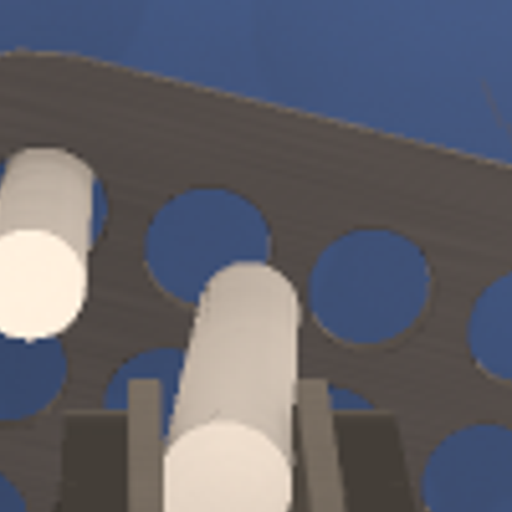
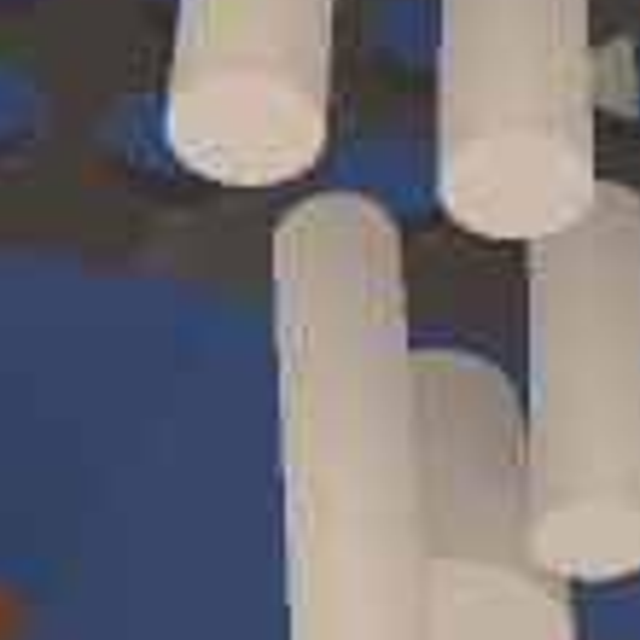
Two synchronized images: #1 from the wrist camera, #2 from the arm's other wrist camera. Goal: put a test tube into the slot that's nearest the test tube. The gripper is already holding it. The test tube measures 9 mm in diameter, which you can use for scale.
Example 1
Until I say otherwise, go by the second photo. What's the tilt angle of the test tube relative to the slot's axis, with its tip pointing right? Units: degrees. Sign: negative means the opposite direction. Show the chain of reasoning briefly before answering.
Tip at (335, 231)
30 mm back along its center line: (357, 579)
If it were straight, that would be at (316, 573)
The difference has a component of 41.5 px right
At about 15.53 px/mm, that's 41.5 / 15.53 = 2.7 mm
Its back end leans asin(2.7 / 30) = 5° that way, so its tip points left
Answer: -5
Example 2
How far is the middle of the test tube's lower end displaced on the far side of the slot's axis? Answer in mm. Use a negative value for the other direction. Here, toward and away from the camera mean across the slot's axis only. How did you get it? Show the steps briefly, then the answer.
The second photo: tip at (335, 231), slot at (385, 194)
The first photo: tip at (249, 308), slot at (208, 251)
Let g be the gap along the axis, d the offset away from the second photo's camera, and s the offset to the right in the second photo
s ≈ -3.5 mm
In the second photo it looks 2.8 mm out along the axis: 0.72 g + 0.69 d + 0.01 s = 2.8
In the first photo it looks 5.7 mm out along the axis: 0.23 g - 0.95 d - 0.19 s = 5.7
Solving: g = 7.3 mm, d = -3.5 mm
Answer: -3.5
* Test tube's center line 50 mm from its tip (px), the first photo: (226, 477)
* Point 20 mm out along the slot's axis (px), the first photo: (217, 304)
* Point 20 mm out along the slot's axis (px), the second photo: (377, 400)
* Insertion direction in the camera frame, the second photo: [0.03, -0.86, 0.51]
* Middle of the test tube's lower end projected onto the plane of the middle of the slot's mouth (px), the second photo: (339, 158)
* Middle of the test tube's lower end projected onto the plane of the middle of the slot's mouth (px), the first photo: (244, 289)
